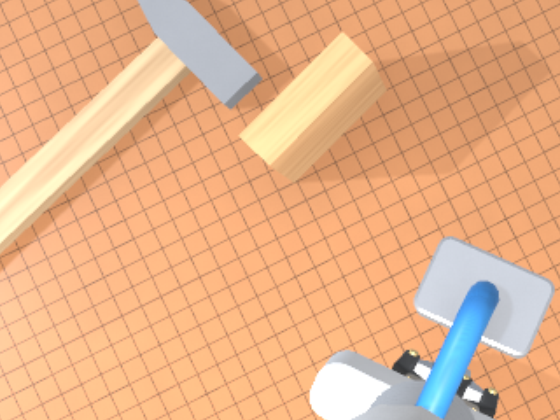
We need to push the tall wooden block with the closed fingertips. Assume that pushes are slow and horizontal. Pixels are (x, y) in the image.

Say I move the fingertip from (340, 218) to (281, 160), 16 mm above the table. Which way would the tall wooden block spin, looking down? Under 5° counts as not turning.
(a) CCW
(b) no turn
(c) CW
c
